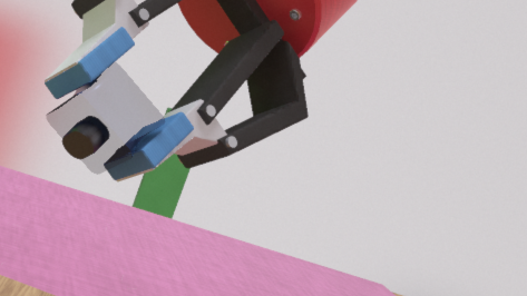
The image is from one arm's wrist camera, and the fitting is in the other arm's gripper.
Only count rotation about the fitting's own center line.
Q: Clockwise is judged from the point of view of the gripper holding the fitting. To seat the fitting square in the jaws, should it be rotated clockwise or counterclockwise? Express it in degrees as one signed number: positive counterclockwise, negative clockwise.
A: 4.6
